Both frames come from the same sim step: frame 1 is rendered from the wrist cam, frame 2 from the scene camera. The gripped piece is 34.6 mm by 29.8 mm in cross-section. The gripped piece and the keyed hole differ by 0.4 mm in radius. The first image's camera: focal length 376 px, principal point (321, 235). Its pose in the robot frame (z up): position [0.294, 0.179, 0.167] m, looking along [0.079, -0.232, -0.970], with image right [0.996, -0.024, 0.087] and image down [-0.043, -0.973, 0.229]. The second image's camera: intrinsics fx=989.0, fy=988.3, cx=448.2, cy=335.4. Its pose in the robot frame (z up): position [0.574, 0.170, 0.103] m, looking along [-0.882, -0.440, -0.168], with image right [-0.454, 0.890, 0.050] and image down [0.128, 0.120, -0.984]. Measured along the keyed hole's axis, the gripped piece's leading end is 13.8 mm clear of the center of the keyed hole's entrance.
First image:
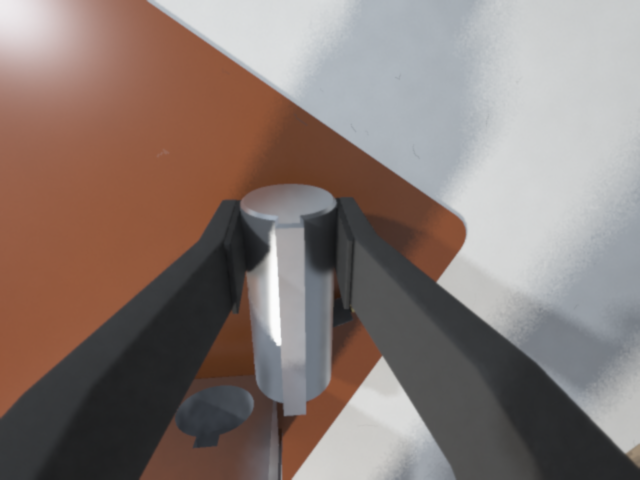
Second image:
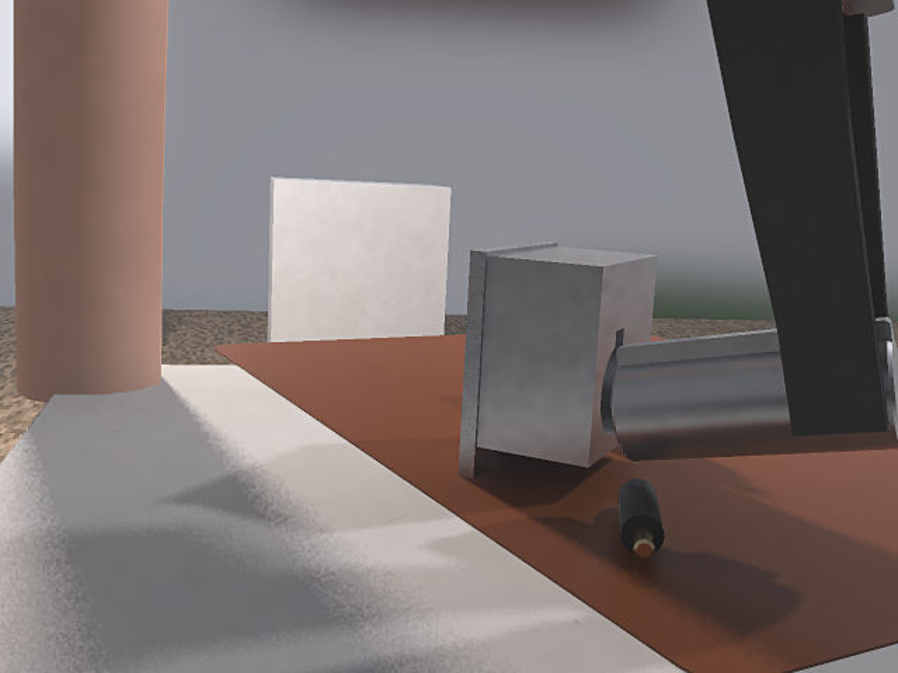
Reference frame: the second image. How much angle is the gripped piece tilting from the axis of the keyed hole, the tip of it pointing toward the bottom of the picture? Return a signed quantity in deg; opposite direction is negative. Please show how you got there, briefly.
Tip at (627, 411)
50 mm back along its center line: (801, 398)
If it were straight, that would be at (802, 439)
The difference has a component of 39.5 px toward the top of the picture
At about 3.63 px/mm, that's 39.5 / 3.63 = 10.9 mm
Its rear end leans asin(10.9 / 50) = 13° that way, so its tip points toward the bottom of the picture
Answer: 13

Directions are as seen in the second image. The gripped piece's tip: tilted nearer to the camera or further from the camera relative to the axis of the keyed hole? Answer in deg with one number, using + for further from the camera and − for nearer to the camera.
4

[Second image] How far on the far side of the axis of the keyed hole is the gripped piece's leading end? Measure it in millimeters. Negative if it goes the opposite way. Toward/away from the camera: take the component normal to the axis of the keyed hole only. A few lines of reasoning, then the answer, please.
The second image: tip at (627, 411), keyed hole at (615, 388)
The first image: tip at (293, 374), keyed hole at (215, 408)
Let g be the gap along the axis, d the offset away from the second image's camera, and s the offset downward in the second image
s ≈ 6.5 mm
In the second image it looks 4.4 mm out along the axis: 0.96 g + 0.28 d = 4.4
In the first image it looks 31.0 mm across the axis (right is positive): -0.89 d + 0.46 s = 31.0
Solving: g = 13.8 mm, d = -31.5 mm
Answer: -31.5

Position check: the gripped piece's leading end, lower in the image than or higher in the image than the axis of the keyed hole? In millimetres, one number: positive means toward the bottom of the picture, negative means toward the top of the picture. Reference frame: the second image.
6.5
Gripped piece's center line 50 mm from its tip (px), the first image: (290, 266)
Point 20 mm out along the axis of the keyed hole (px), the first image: (210, 364)
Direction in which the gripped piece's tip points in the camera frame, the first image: [-0.01, 0.90, 0.44]
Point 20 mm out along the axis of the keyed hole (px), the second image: (674, 397)
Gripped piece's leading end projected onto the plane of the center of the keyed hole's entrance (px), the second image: (583, 404)
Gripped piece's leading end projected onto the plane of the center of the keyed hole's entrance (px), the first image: (295, 404)
